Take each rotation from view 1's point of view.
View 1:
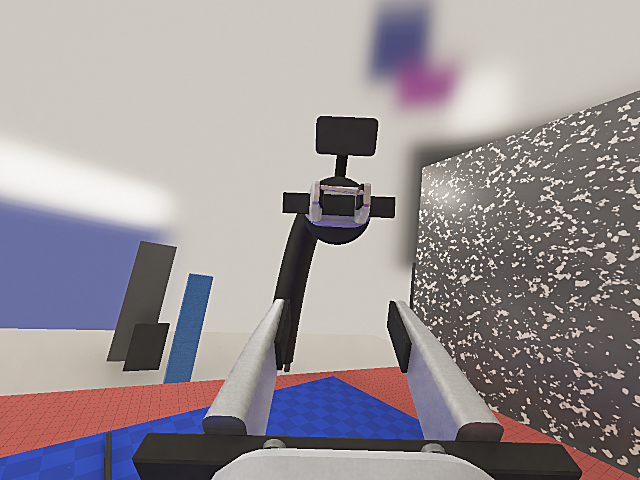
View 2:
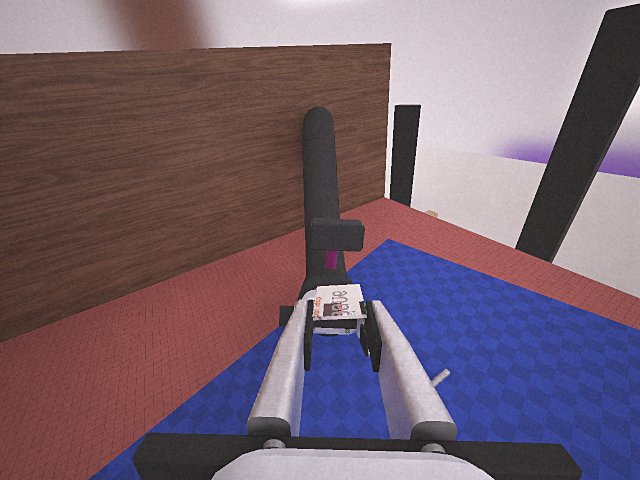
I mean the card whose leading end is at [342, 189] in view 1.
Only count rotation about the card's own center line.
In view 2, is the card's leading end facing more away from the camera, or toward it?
away
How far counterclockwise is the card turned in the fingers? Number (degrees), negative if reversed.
-5
